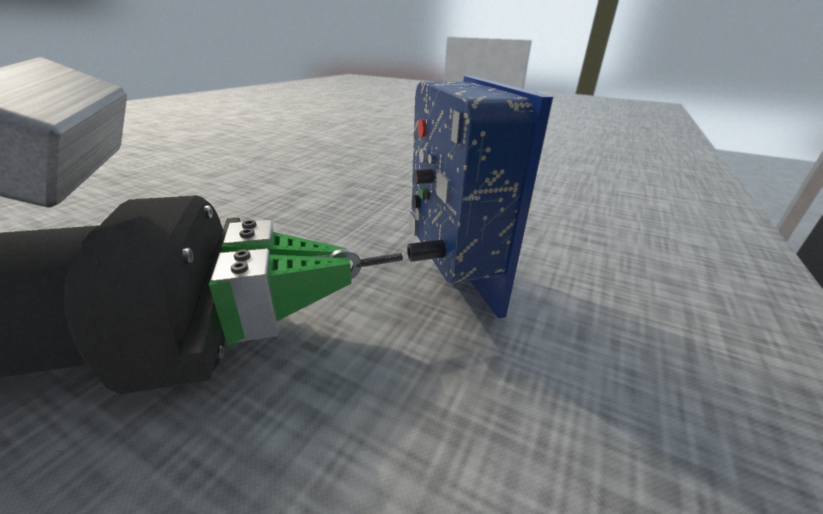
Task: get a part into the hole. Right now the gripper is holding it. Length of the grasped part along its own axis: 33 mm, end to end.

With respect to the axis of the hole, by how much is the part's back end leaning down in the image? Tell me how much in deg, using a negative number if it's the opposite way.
2
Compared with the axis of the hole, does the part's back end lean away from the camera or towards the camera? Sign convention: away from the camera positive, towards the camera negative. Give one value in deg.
-1
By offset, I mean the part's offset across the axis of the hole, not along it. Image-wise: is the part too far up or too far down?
Too far down
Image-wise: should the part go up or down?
Up
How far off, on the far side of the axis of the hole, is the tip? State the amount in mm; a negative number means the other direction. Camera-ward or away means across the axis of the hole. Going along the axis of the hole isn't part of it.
4.2
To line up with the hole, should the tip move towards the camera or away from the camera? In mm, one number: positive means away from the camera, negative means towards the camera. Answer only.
-4.2
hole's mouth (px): [409, 252]
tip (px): [401, 256]
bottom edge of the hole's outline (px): [409, 258]
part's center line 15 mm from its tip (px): [368, 261]
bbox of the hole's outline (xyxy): [407, 247, 410, 258]
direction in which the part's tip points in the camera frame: [0.95, -0.15, 0.28]
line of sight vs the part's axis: 75 degrees
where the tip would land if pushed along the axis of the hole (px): [407, 255]
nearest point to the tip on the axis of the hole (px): [403, 253]
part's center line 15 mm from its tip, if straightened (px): [367, 261]
